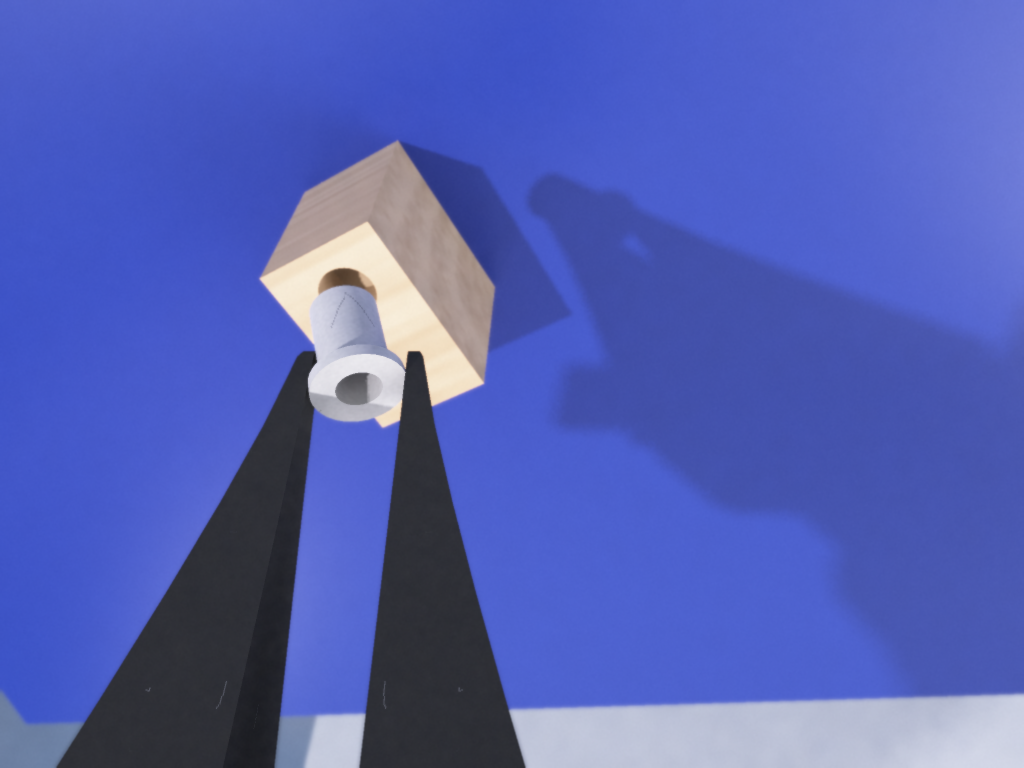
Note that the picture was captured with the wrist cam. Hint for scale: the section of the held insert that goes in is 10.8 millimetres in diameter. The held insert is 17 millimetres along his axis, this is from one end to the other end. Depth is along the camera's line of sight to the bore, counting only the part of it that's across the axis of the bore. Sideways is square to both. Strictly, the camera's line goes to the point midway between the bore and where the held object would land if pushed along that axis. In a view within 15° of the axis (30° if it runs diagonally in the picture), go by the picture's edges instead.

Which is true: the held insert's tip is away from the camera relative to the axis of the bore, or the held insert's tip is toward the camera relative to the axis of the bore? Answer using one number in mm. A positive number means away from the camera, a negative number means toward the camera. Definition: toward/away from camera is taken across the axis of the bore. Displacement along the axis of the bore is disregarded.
-15.1
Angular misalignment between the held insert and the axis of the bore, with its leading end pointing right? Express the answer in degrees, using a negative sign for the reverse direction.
-20.2
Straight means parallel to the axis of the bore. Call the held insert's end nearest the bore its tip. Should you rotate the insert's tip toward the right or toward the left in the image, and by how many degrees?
Toward the right, 20.2°
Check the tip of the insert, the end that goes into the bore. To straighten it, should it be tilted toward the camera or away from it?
Away from it
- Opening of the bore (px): x=347, y=293
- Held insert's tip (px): x=343, y=311
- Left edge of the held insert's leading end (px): x=310, y=307
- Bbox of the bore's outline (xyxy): [318, 267, 377, 318]
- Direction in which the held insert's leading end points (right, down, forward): [-0.25, -0.72, 0.64]
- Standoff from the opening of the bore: 28.0 mm
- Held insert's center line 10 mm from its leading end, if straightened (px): x=331, y=346
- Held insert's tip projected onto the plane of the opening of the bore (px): x=372, y=230
